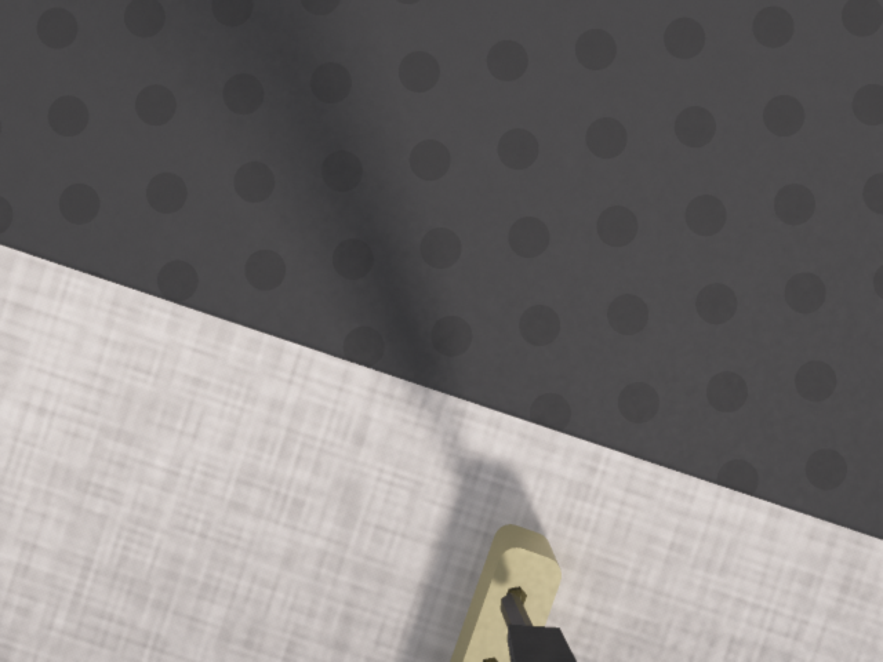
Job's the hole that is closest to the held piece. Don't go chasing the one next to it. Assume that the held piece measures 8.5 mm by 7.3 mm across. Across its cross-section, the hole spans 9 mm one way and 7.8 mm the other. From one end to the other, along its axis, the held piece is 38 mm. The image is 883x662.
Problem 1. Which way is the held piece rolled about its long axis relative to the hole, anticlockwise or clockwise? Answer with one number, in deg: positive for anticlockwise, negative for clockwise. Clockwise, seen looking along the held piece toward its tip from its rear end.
16
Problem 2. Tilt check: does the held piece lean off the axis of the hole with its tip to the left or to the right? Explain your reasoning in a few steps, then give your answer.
Tip at (509, 602)
10 mm back along its center line: (517, 621)
If it were straight, that would be at (513, 621)
The difference has a component of 4.6 px to the right
At about 2.84 px/mm, that's 4.6 / 2.84 = 1.6 mm
Its rear end leans asin(1.6 / 10) = 9° that way, so its tip points to the left
Final answer: Left
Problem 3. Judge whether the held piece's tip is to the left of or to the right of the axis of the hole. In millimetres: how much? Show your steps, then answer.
Tip at (509, 602), hole at (515, 597)
Gap along the axis ≈ 4.6 mm
Pushed straight in, it lands at (508, 594)
Its miss has a component of 7.2 px to the left
Scale that way ≈ 2.58 px/mm
Offset = 7.2 / 2.58 = 2.8 mm
Final answer: Left, 2.8 mm
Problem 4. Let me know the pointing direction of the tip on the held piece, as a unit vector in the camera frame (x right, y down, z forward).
[-0.16, 0.00, 0.99]
